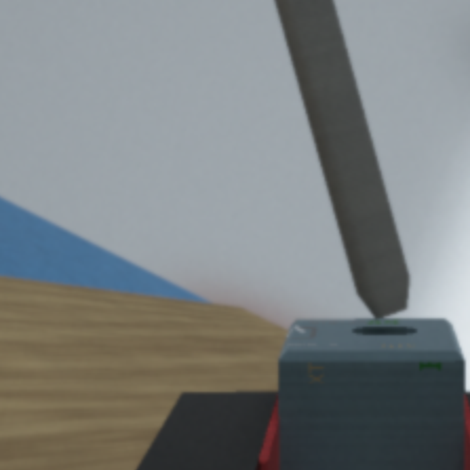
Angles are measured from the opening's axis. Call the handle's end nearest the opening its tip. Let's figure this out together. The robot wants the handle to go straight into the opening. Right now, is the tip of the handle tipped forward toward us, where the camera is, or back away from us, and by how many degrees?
Forward toward us, 4 degrees.
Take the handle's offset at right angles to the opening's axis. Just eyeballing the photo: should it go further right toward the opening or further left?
It should go further left.
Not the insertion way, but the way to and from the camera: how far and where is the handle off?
2.4 mm too close to the camera
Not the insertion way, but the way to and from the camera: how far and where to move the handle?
2.4 mm farther from the camera
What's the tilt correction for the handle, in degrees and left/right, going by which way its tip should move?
15° left
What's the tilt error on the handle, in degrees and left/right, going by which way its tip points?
15° right
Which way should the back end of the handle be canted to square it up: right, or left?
It should be canted right.
